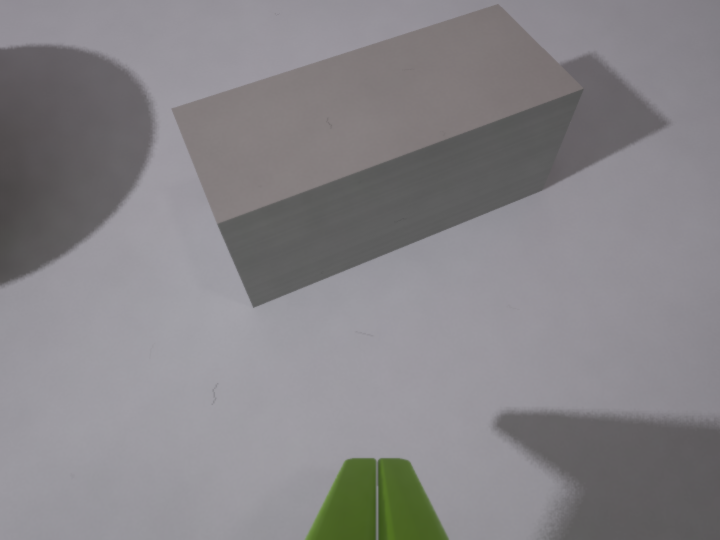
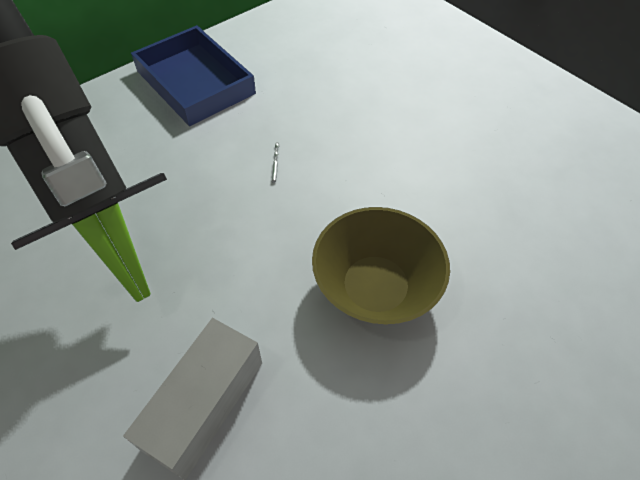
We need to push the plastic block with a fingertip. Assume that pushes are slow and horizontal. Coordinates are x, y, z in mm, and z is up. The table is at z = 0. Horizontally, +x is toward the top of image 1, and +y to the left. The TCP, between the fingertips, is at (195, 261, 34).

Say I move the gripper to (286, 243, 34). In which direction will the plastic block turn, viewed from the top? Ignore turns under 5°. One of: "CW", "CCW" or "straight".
CCW

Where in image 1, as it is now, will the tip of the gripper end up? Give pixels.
(434, 130)

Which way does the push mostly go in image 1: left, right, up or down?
up

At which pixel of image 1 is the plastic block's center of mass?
(377, 154)

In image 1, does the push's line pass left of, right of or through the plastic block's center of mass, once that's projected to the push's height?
Right of it

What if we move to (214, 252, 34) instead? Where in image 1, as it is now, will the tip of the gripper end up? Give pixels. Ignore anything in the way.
(414, 373)

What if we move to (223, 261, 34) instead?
(375, 336)

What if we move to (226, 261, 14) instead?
(375, 357)
